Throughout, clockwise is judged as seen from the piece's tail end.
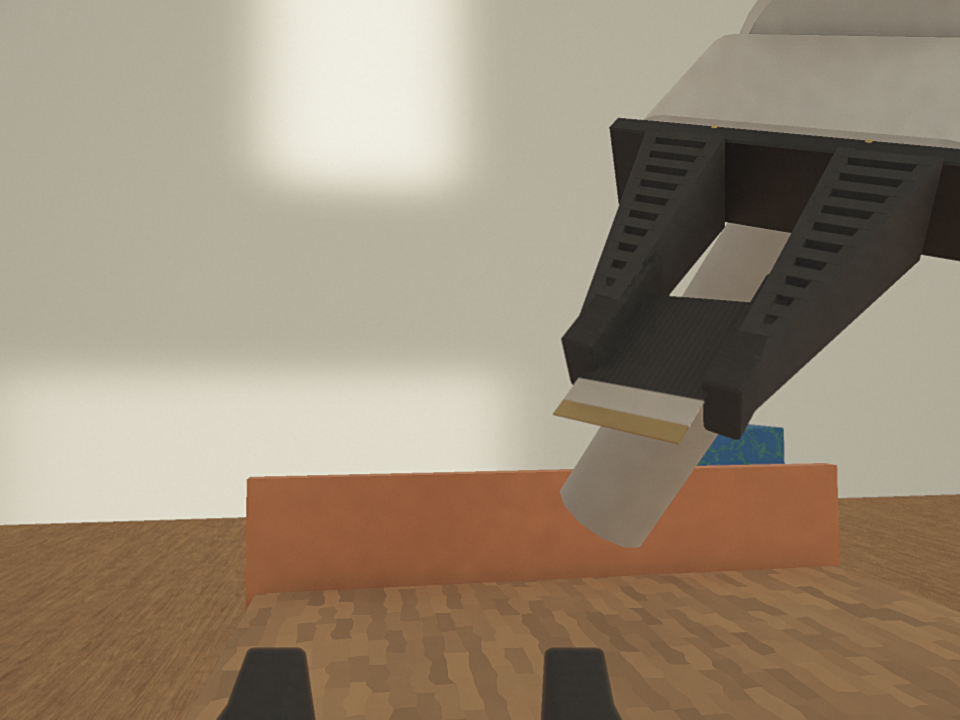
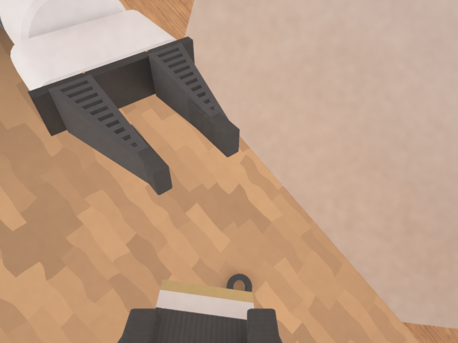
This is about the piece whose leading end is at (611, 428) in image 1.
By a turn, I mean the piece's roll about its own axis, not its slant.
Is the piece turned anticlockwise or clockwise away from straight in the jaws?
clockwise
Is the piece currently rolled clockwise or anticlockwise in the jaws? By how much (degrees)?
clockwise, 10.9 degrees
